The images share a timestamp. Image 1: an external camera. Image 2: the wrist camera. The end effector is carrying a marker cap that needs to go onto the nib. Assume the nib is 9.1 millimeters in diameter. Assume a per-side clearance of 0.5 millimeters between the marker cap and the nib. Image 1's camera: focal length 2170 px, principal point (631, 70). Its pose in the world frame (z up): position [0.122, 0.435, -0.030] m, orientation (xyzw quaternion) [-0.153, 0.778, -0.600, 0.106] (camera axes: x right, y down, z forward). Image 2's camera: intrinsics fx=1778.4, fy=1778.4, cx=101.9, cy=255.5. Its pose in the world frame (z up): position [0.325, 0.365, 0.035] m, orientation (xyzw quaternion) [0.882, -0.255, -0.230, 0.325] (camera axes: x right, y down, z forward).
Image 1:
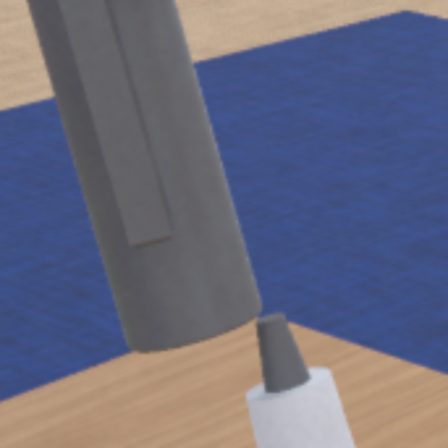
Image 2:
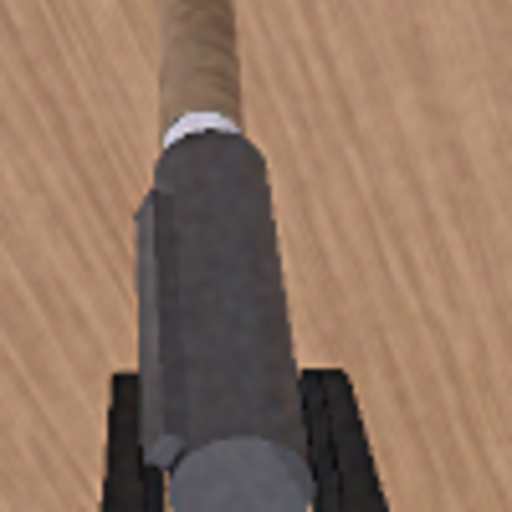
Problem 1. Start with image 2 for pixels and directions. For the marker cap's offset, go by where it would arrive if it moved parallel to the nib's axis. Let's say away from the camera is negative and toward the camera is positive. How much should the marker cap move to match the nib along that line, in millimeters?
-6.9 mm

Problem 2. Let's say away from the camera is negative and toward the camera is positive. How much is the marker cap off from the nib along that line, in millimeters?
+6.9 mm

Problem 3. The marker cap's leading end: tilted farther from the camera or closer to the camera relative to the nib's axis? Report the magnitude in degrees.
0°

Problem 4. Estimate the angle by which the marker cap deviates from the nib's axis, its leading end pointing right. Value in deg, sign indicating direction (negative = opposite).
-1

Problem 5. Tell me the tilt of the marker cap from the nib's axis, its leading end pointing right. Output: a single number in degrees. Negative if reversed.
-1

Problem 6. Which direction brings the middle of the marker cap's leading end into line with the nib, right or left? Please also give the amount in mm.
Left, 0.7 mm

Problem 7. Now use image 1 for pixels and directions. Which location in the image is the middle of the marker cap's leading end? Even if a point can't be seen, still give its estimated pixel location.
(196, 330)

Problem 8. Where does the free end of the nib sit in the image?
(269, 317)

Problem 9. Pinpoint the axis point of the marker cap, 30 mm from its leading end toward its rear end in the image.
(106, 16)

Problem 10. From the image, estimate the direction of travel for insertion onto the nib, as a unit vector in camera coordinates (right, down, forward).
[0.24, 0.96, 0.15]

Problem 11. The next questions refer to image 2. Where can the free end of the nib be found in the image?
(206, 222)

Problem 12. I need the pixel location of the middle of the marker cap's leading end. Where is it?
(210, 176)

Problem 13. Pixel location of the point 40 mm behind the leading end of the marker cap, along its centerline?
(233, 418)

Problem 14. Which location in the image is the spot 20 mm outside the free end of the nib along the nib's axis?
(211, 332)

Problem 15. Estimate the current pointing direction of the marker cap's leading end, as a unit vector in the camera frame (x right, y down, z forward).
[0.00, -0.58, 0.81]

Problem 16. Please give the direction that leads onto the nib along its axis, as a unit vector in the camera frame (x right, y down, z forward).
[0.02, -0.58, 0.81]

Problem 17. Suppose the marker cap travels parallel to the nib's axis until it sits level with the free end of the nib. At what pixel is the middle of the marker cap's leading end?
(209, 170)

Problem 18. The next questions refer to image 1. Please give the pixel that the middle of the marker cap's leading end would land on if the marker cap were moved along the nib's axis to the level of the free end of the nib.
(200, 343)
